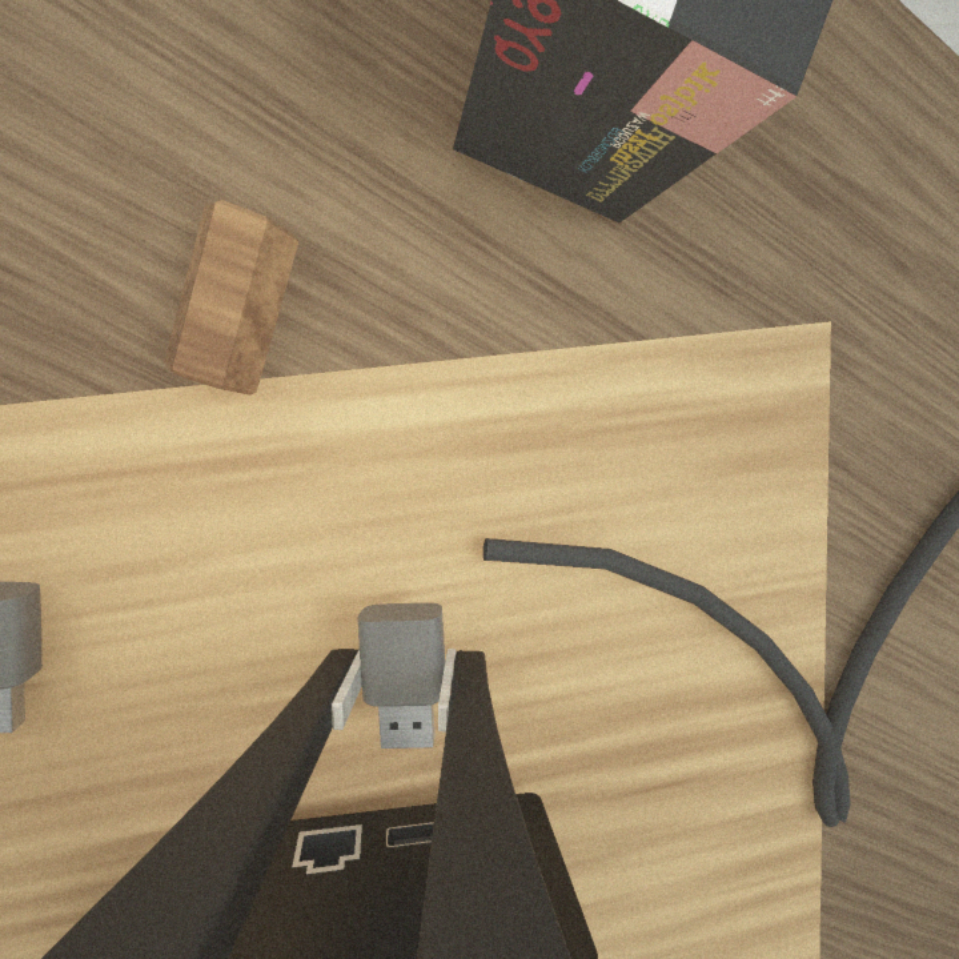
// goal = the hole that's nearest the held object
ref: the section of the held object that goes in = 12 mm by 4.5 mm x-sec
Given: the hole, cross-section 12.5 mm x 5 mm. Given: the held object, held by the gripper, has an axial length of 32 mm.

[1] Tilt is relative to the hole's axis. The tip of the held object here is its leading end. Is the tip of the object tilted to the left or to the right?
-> The tip is tilted to the right.

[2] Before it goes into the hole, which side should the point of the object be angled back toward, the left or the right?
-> It should be angled back toward the left.

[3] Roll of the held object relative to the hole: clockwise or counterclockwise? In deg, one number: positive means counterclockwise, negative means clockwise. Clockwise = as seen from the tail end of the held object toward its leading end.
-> -10

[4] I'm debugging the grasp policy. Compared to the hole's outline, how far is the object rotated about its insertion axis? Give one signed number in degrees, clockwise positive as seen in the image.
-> 10°

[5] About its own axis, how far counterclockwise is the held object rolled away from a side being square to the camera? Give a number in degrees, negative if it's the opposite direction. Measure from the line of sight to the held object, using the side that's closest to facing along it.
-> -11

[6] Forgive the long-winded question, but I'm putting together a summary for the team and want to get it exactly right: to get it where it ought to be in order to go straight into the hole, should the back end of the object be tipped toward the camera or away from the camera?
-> Toward

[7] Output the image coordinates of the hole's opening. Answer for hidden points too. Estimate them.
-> (414, 834)

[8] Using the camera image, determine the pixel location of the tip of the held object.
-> (408, 742)

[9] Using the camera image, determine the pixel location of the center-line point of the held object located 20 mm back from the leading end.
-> (403, 661)

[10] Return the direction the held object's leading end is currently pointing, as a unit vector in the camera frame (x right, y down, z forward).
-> [0.04, 0.99, 0.14]

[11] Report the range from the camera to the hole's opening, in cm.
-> 15.4 cm

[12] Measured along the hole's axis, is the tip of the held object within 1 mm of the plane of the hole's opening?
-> no

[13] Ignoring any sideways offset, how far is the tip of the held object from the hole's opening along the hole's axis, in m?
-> 0.024 m

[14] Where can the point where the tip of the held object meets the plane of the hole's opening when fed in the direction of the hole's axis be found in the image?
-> (410, 834)

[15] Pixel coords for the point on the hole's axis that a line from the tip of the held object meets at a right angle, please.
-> (412, 742)

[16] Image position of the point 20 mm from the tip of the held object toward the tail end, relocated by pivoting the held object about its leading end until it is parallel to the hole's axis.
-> (406, 662)
